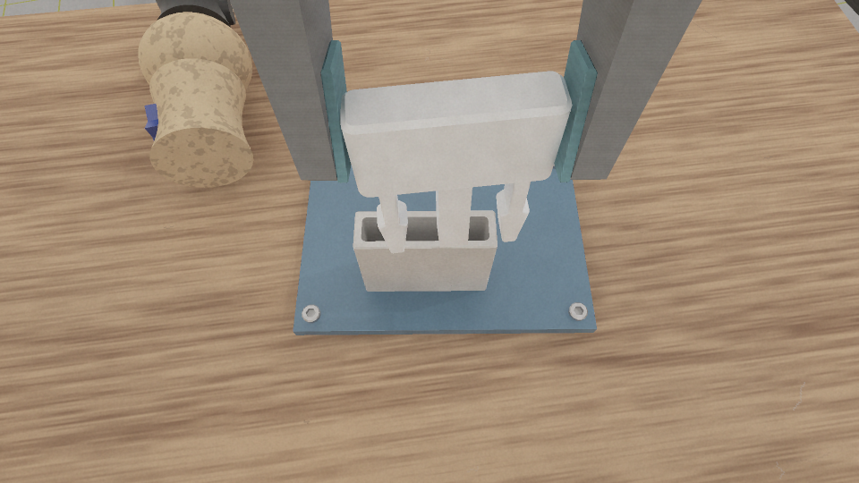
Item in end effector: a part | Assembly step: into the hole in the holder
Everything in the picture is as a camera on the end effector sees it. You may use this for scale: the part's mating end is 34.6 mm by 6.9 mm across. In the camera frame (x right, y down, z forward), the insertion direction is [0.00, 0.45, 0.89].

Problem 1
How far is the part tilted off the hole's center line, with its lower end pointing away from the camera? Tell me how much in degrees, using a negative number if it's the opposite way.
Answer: -1
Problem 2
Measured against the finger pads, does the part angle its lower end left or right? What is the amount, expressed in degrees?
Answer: right, 2°
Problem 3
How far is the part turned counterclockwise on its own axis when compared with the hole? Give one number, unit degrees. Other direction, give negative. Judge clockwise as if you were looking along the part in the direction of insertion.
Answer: 5
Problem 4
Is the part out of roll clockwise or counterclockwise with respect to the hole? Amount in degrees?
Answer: counterclockwise, 5°
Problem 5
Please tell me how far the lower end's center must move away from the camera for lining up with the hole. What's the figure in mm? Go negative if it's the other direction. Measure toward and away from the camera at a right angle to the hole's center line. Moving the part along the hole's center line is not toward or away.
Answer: 7.7
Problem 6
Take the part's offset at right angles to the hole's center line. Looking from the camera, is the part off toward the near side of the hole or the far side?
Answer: Near side
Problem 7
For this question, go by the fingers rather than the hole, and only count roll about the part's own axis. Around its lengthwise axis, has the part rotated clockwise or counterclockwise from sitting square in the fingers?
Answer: counterclockwise
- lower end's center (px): [452, 234]
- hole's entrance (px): [425, 228]
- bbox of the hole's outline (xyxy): [360, 216, 489, 241]
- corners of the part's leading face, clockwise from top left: [388, 229], [511, 216], [516, 240], [390, 253]
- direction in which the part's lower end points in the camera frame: [0.03, 0.47, 0.88]
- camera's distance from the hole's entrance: 14.0 cm
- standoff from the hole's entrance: 11.5 mm
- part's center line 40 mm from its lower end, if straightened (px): [460, 130]
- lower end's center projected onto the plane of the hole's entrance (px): [450, 254]
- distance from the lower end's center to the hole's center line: 10.5 mm
